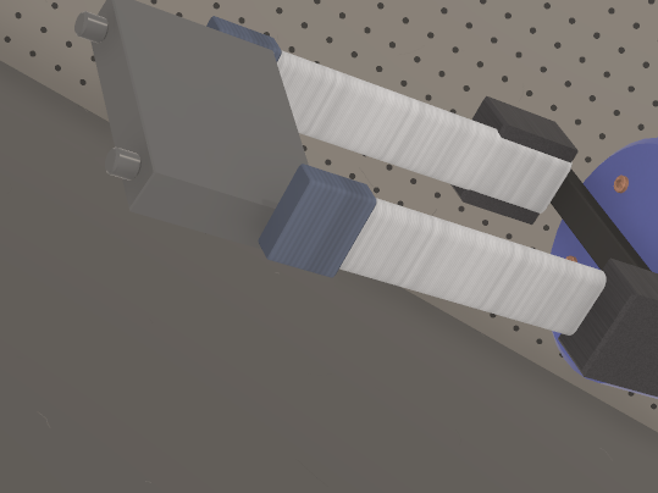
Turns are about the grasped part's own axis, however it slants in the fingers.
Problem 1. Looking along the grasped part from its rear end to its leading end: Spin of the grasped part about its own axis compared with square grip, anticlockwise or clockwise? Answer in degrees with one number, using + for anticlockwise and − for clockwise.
12
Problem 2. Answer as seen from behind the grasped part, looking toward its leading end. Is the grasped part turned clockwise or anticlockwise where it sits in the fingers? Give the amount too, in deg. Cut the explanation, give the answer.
anticlockwise, 12°
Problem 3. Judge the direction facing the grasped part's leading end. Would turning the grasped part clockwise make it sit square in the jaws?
no
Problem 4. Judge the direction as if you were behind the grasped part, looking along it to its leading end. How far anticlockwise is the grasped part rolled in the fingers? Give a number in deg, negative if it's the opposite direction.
12
